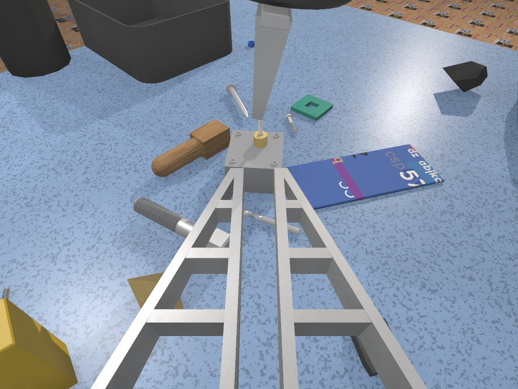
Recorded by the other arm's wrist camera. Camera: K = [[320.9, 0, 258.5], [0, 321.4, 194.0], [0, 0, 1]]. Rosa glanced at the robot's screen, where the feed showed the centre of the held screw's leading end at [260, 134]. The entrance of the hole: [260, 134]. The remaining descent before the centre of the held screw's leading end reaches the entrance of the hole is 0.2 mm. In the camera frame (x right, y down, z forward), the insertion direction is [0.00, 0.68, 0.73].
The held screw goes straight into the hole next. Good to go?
Yes. It's lined up and straight, so push it straight in.
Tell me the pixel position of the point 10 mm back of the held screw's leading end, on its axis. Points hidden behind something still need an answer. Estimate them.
[260, 123]
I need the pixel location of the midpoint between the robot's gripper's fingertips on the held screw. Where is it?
[257, 113]
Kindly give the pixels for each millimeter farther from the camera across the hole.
0.8
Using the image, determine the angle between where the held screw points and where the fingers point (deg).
8°
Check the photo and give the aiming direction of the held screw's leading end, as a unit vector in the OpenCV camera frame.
[0.00, 0.68, 0.73]
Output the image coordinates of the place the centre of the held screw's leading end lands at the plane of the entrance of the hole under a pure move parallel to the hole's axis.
[260, 134]
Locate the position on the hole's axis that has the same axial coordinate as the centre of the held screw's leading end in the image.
[260, 134]
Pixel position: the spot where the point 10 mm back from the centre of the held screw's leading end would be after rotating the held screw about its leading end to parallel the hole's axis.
[260, 123]
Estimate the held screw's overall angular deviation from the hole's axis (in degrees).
0°
